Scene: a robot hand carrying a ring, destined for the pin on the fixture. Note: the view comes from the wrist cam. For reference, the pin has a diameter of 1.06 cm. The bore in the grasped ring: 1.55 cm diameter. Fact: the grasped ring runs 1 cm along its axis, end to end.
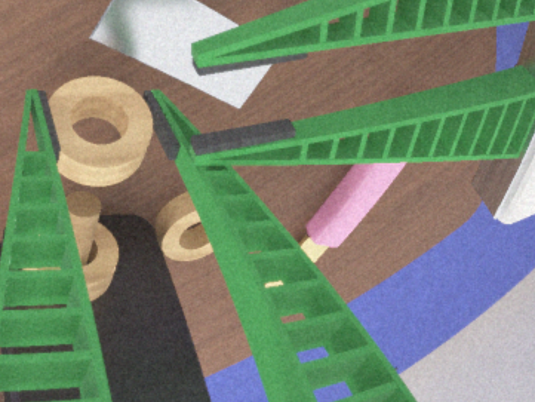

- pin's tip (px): (83, 204)
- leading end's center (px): (94, 140)
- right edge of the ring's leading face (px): (144, 151)
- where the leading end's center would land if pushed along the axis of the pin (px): (85, 184)
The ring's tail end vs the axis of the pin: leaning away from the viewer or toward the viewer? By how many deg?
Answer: toward, 20°
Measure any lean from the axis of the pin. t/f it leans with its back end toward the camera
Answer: true
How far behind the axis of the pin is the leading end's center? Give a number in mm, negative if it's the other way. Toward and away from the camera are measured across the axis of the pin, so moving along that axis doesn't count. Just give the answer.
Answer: +8
